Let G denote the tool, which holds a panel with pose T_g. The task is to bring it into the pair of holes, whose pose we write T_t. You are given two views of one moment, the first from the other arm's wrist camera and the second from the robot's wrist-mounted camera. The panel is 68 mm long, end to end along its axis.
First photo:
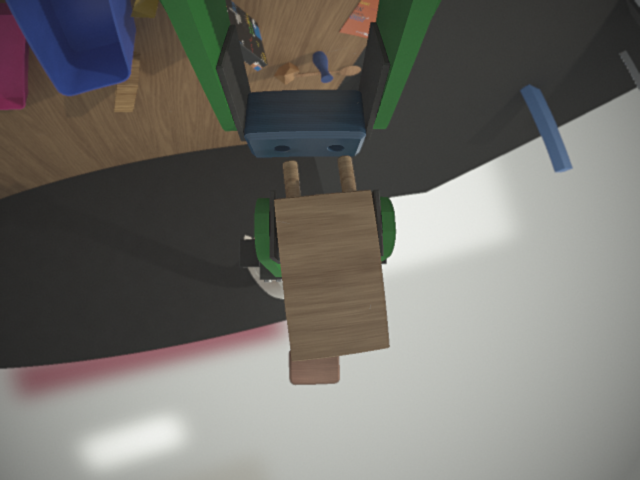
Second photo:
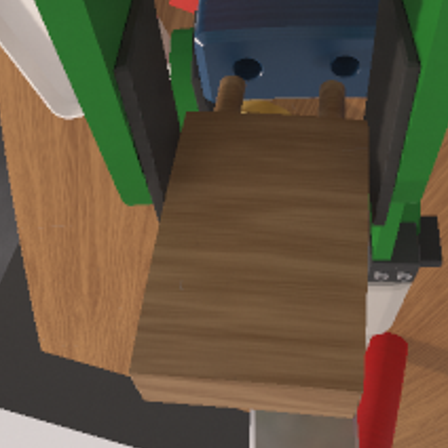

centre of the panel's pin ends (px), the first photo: [317, 159]
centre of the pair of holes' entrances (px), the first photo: [308, 148]
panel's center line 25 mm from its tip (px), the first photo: [325, 227]
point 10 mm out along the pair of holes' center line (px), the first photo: [309, 173]
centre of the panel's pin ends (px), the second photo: [282, 84]
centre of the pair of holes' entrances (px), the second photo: [296, 67]
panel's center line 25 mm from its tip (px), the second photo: [272, 172]
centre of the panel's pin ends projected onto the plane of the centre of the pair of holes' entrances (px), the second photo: [282, 70]
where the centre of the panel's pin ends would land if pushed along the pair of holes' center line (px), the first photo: [316, 147]
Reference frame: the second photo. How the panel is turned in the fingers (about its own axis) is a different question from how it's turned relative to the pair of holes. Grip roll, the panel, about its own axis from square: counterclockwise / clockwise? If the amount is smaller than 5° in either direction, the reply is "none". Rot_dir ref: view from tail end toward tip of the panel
none
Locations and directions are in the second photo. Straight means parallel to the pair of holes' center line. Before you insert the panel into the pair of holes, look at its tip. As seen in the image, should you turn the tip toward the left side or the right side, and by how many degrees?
The left side, 5.9 degrees
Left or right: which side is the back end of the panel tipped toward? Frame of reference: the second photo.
Left
